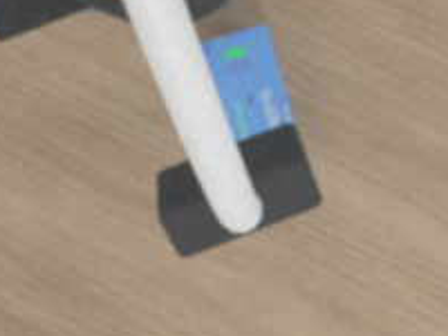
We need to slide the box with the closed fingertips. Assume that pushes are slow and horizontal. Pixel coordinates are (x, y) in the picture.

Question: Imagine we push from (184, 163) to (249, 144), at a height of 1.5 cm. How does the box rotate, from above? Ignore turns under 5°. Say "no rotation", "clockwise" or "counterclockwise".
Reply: counterclockwise
